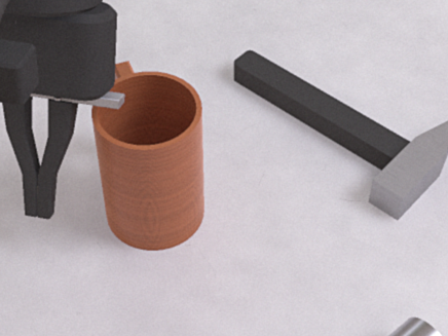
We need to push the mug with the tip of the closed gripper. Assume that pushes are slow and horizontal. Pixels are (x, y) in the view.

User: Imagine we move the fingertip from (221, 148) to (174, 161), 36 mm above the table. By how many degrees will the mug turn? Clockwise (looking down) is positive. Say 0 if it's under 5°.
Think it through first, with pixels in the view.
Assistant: In the view, it goes mostly left.
The center of mass is at (148, 161). Projected to the push's height, it's at (149, 170).
The push's line passes through the center of mass.
Pushing left, through the center of mass, slides it with almost no turn.
Answer: 0
